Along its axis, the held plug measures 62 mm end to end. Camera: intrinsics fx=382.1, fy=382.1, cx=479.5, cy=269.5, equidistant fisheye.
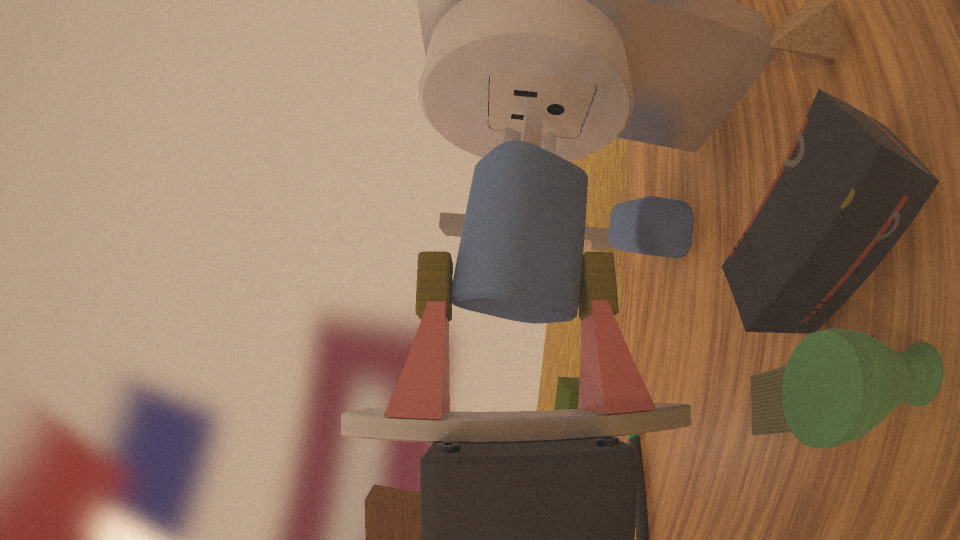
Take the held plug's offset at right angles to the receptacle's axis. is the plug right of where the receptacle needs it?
no

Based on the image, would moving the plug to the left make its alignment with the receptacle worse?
Yes

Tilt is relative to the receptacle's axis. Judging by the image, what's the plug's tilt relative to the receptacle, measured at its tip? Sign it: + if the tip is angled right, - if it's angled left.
4°

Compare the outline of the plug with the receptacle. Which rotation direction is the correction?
Counterclockwise

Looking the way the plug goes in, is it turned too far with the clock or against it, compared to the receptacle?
With it

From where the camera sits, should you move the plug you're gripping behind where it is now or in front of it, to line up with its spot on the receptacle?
In front

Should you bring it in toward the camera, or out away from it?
In toward the camera
